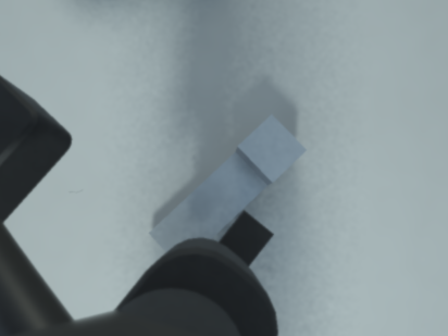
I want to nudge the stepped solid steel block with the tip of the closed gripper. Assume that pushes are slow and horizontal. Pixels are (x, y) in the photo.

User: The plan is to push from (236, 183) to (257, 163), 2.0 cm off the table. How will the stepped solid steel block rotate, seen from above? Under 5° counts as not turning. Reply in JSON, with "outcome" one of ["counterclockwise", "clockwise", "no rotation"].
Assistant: {"outcome": "no rotation"}
